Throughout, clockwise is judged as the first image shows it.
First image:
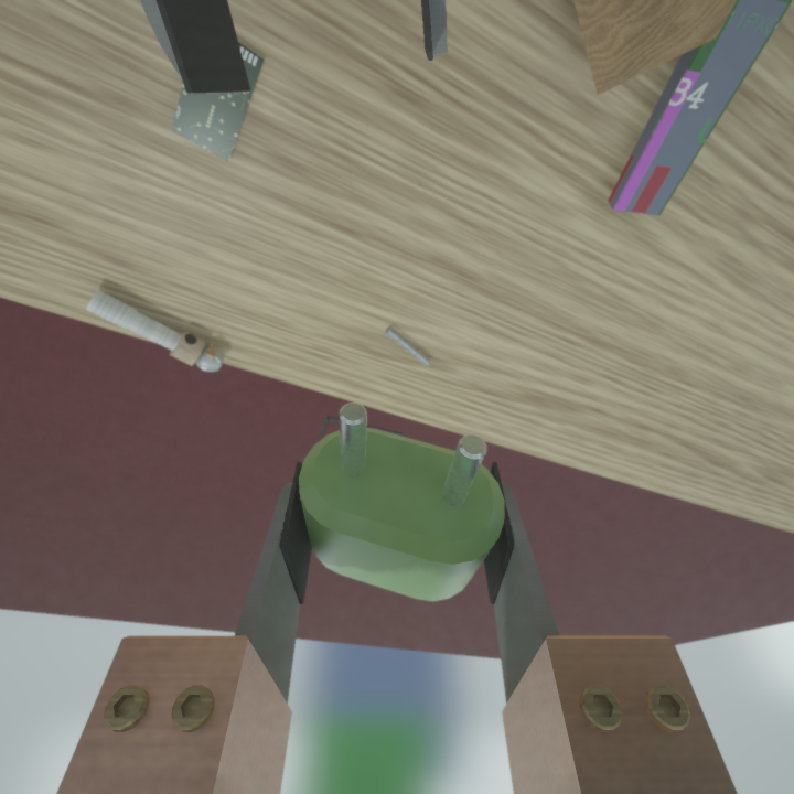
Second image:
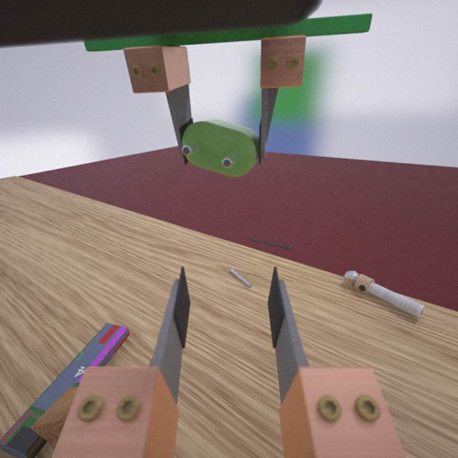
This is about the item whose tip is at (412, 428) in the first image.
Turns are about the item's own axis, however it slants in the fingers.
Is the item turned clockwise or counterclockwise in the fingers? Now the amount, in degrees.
16° clockwise
